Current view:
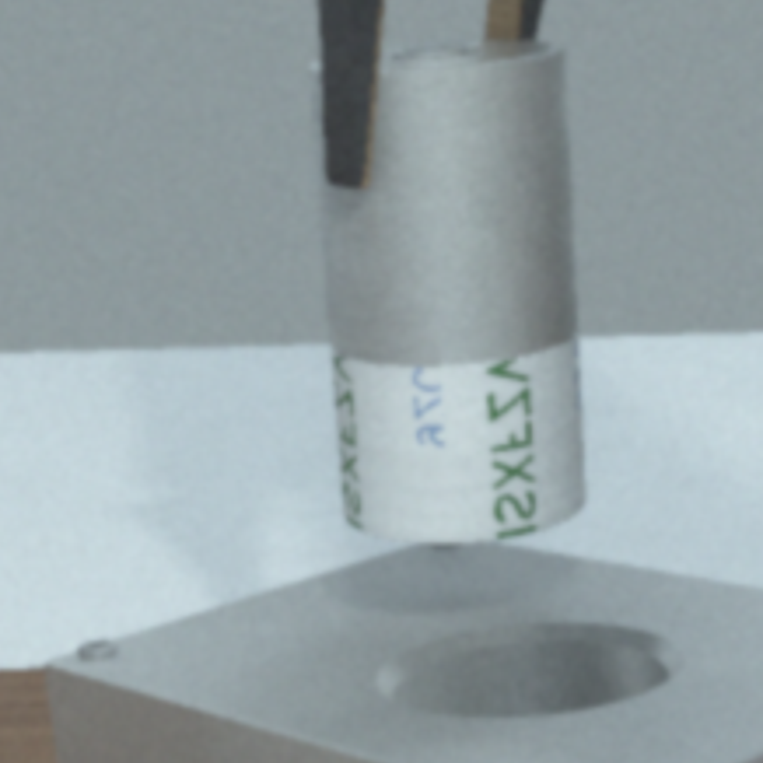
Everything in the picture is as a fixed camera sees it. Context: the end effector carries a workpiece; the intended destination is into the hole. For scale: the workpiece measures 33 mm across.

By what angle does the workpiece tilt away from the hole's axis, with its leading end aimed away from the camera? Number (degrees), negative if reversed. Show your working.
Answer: If it were straight, the workpiece would be seen about 77° from end-on
It's seen about 73° from end-on
Its rear end leans 77 - 73 = 4° towards the camera, so its leading end points away from the camera
Answer: 4
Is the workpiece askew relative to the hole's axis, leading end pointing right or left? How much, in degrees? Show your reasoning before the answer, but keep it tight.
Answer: Leading end at (464, 507)
50 mm back along its center line: (441, 140)
If it were straight, that would be at (431, 138)
The difference has a component of 10.2 px right
At about 7.69 px/mm, that's 10.2 / 7.69 = 1.3 mm
Its rear end leans asin(1.3 / 50) = 1° that way, so its leading end points left
Answer: 1° left
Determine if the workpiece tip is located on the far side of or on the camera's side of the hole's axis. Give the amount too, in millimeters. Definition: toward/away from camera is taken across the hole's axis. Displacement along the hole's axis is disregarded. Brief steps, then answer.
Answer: Leading end at (464, 507), hole at (528, 667)
Gap along the axis ≈ 15.6 mm
Pushed straight in, it lands at (474, 617)
Its miss has a component of 54.1 px away from the camera
Scale that way ≈ 2.2 px/mm
Offset = 54.1 / 2.2 = 24.6 mm
Answer: 24.6 mm to the far side
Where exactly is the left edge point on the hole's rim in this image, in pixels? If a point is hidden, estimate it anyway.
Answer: (392, 678)
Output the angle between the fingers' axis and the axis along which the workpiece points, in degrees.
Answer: 9
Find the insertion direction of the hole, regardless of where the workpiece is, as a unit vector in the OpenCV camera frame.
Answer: [0.10, 0.97, 0.22]
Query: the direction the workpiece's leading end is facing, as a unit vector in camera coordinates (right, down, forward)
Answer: [0.08, 0.95, 0.29]
